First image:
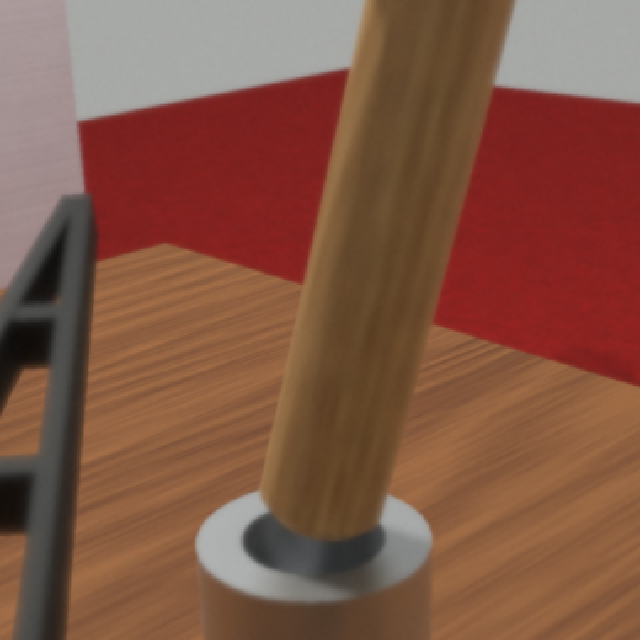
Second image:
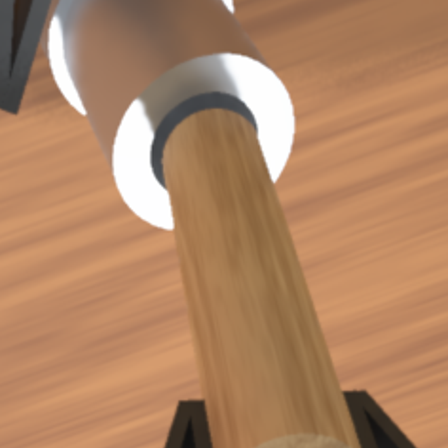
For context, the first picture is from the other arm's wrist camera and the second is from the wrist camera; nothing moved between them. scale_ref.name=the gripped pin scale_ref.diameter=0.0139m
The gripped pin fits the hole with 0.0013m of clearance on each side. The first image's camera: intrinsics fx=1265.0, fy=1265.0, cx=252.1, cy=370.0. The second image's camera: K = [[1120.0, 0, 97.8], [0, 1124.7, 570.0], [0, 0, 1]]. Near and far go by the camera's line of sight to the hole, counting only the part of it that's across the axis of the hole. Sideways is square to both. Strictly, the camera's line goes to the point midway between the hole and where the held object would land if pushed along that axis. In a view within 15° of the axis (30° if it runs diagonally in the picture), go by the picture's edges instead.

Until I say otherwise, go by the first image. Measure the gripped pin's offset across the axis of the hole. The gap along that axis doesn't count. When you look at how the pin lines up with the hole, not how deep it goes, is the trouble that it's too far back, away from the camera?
No

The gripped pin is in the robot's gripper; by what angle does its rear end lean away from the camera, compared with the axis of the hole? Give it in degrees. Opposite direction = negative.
-0.2

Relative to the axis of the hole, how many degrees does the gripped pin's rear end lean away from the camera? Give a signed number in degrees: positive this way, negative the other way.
-0.2

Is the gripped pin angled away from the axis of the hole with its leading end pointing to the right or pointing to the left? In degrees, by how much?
Left, 13.4°

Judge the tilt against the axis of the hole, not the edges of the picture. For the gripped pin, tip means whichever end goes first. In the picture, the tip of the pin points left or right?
left
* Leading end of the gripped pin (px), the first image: (317,517)
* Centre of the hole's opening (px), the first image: (313,537)
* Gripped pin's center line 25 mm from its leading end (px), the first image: (365,311)
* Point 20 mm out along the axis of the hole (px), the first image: (308,374)
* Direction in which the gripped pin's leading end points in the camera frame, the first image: [-0.18, 0.91, 0.38]
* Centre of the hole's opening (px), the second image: (204,147)
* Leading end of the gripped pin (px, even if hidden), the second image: (210,152)
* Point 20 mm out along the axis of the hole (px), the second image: (248,226)
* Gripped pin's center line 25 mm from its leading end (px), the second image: (231,237)
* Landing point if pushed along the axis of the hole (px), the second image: (204,141)
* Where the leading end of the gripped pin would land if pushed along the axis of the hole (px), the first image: (317,540)

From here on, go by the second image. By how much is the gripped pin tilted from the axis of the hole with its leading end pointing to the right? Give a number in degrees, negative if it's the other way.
6.6
